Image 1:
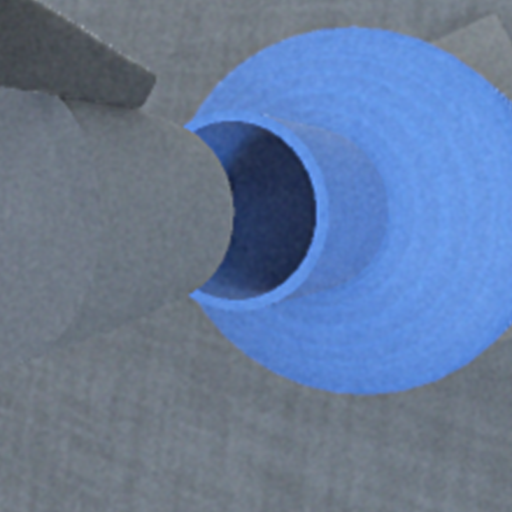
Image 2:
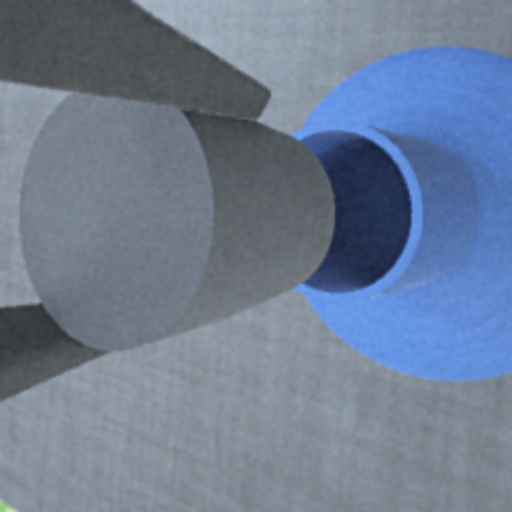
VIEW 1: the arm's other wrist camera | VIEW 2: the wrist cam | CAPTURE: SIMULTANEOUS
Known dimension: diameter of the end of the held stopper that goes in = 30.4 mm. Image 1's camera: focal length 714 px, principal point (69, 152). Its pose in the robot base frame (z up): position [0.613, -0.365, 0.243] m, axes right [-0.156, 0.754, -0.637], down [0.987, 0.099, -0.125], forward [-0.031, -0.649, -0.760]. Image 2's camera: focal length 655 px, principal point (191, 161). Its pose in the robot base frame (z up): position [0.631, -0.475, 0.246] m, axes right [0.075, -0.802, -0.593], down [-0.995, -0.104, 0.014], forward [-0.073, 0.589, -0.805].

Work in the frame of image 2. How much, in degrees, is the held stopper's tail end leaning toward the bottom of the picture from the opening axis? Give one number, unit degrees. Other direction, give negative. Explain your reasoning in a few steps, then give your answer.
Leading end at (258, 211)
30 mm back along its center line: (128, 212)
If it were straight, that would be at (128, 212)
The difference has a component of 0.5 px toward the top of the picture
At about 8.12 px/mm, that's 0.5 / 8.12 = 0.1 mm
Its tail end leans asin(0.1 / 30) = 0° that way
Answer: 0
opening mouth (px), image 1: (227, 209)
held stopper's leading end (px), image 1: (149, 210)
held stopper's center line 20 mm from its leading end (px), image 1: (63, 212)
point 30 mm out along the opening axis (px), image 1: (132, 211)
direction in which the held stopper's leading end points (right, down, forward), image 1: [0.62, 0.05, 0.78]
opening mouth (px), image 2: (331, 211)
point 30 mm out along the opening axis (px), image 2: (244, 211)
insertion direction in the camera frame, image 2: [0.62, 0.06, 0.79]
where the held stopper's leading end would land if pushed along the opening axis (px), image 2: (331, 211)
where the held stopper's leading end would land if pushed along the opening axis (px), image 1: (227, 209)
